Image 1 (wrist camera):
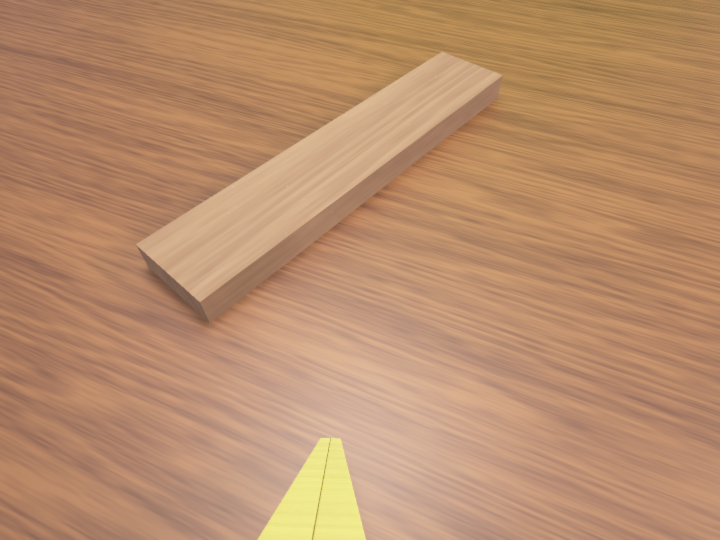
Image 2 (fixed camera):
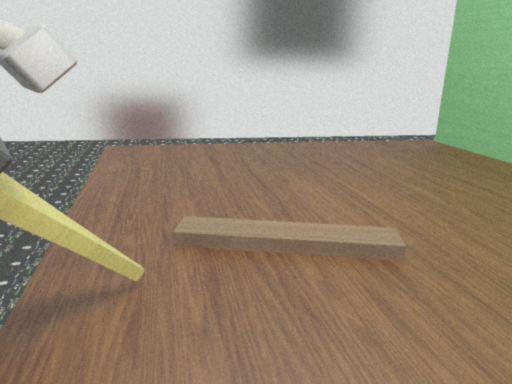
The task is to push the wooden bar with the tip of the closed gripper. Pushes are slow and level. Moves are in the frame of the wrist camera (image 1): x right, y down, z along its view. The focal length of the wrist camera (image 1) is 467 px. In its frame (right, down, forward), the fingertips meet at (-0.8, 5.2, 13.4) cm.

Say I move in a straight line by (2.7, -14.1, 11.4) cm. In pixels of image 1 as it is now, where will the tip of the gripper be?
(395, 101)

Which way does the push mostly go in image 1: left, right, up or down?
up

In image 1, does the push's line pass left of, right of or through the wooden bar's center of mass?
Right of it

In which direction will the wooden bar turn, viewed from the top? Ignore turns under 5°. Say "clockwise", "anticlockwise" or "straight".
anticlockwise
